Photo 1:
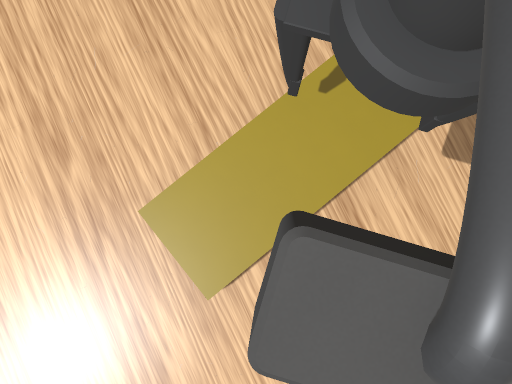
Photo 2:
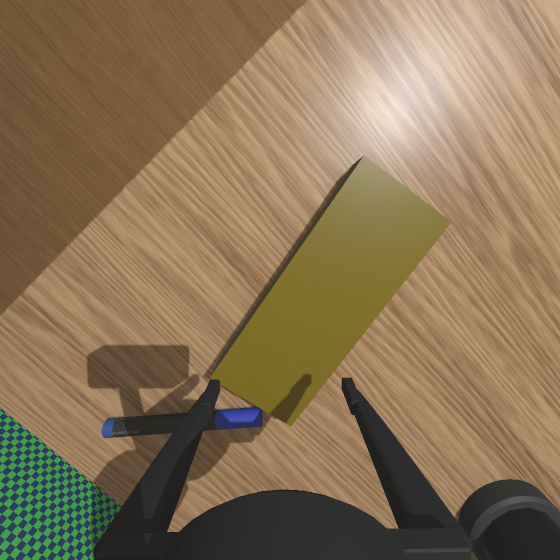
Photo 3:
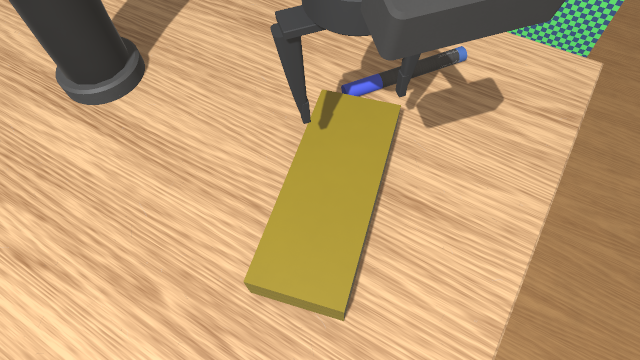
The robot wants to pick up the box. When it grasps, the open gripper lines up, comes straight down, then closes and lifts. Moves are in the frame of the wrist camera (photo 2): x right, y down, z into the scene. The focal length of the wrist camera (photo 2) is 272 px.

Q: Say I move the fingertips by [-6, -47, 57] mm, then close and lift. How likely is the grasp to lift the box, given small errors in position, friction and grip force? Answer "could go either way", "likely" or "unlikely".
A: unlikely

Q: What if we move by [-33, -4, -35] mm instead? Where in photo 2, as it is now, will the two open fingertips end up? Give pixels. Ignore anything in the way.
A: [135, 404] and [289, 401]

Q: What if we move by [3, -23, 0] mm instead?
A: [225, 347] and [346, 345]
